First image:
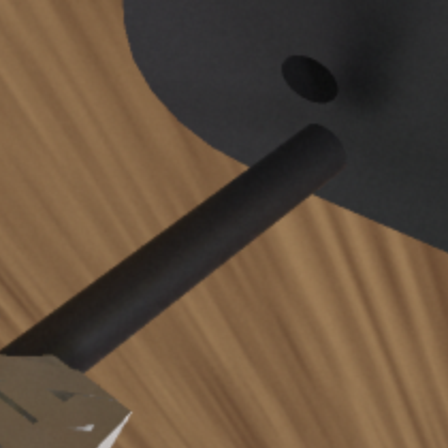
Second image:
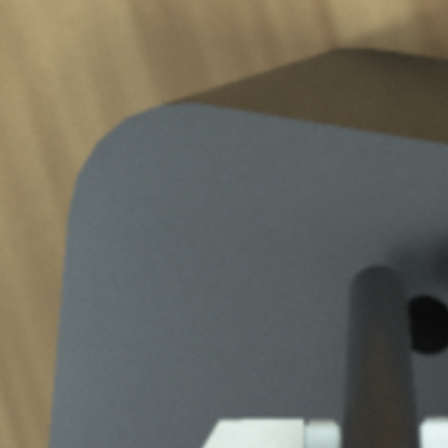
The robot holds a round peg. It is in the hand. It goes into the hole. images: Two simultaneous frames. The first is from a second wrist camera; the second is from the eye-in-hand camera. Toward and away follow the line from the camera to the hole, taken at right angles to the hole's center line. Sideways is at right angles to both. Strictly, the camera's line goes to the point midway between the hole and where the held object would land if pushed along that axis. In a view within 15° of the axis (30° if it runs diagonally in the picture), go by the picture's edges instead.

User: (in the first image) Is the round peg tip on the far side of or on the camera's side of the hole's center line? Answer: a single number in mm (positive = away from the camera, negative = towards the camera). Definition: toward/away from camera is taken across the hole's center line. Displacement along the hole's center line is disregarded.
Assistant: 2.0
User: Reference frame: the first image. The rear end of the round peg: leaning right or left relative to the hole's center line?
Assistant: left
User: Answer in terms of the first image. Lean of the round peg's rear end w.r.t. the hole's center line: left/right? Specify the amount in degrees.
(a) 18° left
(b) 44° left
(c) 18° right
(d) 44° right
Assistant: a
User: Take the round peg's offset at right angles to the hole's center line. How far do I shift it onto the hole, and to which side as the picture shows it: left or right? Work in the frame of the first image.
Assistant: 4.0 mm to the left
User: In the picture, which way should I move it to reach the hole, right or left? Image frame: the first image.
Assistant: left
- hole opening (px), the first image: (309, 79)
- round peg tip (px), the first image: (327, 145)
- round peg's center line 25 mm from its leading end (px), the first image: (90, 325)
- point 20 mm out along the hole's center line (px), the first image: (198, 253)
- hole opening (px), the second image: (426, 325)
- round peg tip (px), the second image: (377, 292)
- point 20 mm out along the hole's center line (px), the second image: (344, 402)
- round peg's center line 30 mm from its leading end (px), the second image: (380, 430)
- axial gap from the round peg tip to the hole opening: 3.4 mm
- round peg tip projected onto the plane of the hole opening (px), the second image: (390, 282)
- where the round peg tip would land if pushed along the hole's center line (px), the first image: (343, 119)
